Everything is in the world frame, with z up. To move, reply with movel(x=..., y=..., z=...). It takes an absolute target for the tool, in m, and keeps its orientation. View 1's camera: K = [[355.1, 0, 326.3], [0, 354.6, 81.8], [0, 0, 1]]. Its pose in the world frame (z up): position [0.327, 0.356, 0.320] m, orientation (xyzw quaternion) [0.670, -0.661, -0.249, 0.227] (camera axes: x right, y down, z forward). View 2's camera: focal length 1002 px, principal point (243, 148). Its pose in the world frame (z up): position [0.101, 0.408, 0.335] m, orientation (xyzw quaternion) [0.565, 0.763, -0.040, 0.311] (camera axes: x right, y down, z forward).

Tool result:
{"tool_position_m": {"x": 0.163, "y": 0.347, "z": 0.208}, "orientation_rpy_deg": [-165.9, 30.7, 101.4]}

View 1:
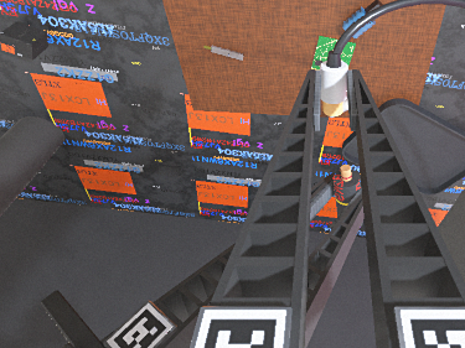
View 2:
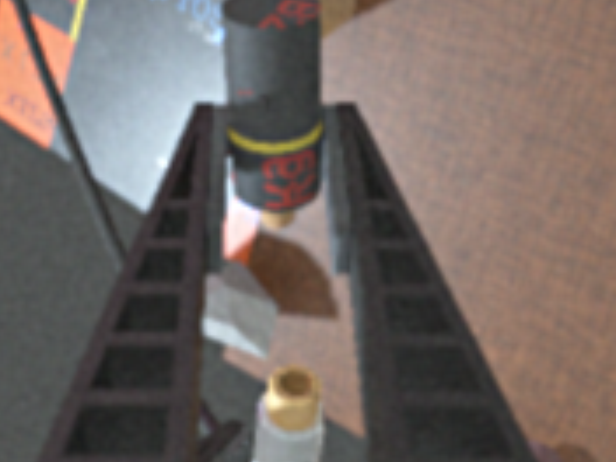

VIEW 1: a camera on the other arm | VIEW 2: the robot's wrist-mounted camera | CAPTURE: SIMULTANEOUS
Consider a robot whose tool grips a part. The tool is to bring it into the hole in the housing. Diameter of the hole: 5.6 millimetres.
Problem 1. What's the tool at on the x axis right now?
0.163
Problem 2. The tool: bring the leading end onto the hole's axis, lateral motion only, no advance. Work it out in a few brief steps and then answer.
Now at {"x": 0.163, "y": 0.347, "z": 0.208}
Move by {"x": 0.000, "y": 0.007, "z": 0.000}
x: 0.163 + 0.000 = 0.163
y: 0.347 + 0.007 = 0.354
z: 0.208 + 0.000 = 0.208
Final answer: movel(x=0.163, y=0.354, z=0.208)
